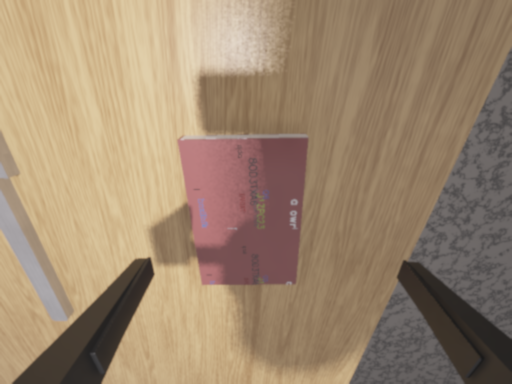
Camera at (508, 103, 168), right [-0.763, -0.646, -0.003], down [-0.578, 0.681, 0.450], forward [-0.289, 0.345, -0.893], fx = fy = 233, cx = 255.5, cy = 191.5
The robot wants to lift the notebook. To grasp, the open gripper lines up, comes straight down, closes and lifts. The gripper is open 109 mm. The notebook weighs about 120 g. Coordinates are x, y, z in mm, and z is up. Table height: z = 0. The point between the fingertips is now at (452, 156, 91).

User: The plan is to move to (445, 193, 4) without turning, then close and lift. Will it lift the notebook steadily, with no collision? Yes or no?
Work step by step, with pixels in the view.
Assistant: Open fingertips: (179, 219) and (309, 221)
Their height above the table: 4 mm
Way in: clear.
The fingers overlap it by 8 mm from their tips.
Width at the pads: 88 mm
Once gripped, the pads press on it head-on.
Weight: about 120 g
Center of mass: (246, 219), 2 mm horizontally from the middle of where it's gripped
The pads can hold that.
Answer: Yes

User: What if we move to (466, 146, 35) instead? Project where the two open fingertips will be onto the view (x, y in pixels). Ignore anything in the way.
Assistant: (175, 180) and (351, 182)

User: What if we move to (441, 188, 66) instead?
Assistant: (159, 274) and (341, 276)

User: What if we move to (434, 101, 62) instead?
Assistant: (262, 177) and (483, 180)

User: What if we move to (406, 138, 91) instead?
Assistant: (258, 291) and (487, 294)
